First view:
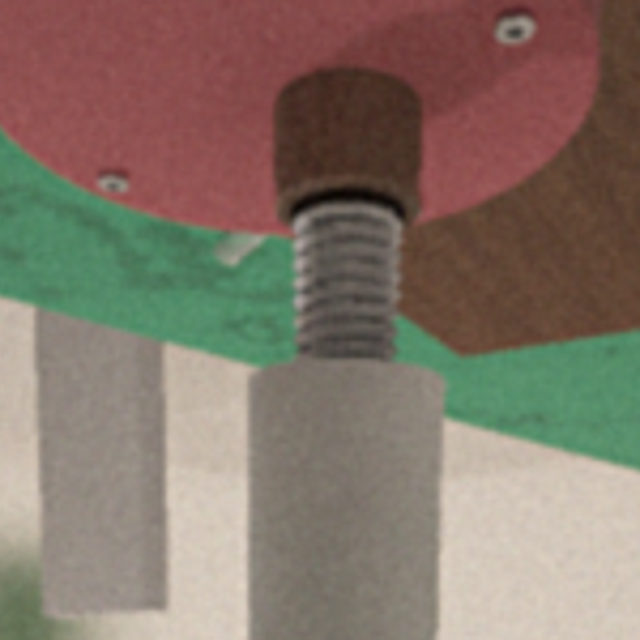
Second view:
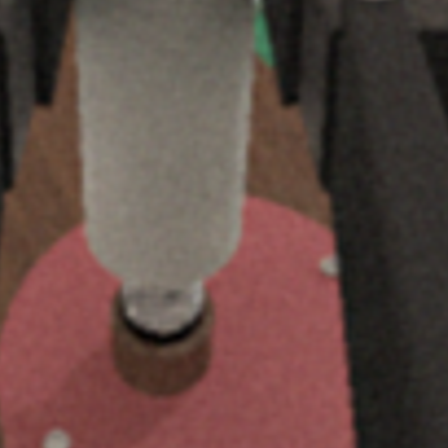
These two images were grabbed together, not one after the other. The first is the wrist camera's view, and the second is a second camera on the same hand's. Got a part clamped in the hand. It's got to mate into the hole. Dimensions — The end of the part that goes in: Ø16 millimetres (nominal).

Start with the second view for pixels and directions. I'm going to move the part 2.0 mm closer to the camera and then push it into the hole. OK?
No. Tilt the part's back end 2 degrees closer to the camera, pivoting on its tip. Then make that move, and guide it straight in.
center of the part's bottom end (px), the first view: [347, 223]
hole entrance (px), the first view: [347, 213]
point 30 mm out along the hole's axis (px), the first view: [346, 431]
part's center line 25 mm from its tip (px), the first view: [345, 404]
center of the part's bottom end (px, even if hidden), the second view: [162, 299]
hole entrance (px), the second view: [162, 309]
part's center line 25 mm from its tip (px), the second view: [163, 213]
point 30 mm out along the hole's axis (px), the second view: [162, 210]
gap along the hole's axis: 0.4 mm
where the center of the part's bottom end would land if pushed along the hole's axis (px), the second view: [162, 300]
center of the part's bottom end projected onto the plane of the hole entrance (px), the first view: [347, 220]
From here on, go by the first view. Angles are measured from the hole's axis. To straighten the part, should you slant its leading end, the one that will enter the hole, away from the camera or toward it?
away
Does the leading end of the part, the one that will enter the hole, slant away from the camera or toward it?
toward
